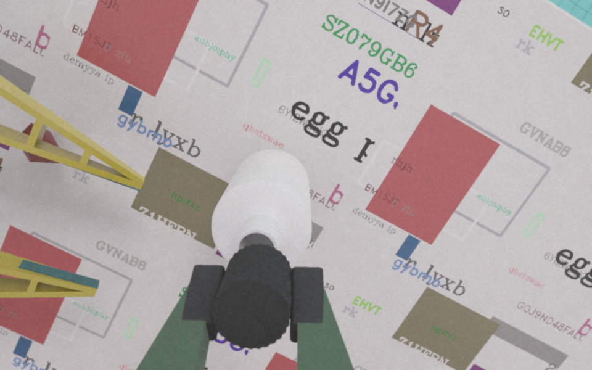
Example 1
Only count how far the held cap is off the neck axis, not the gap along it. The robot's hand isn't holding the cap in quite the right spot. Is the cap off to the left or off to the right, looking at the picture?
It's off to the right.
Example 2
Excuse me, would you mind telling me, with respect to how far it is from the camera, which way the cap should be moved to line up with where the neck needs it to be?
Nearer the camera
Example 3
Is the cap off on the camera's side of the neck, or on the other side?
the other side
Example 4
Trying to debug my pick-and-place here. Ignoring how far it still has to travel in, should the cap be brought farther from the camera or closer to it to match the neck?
Closer
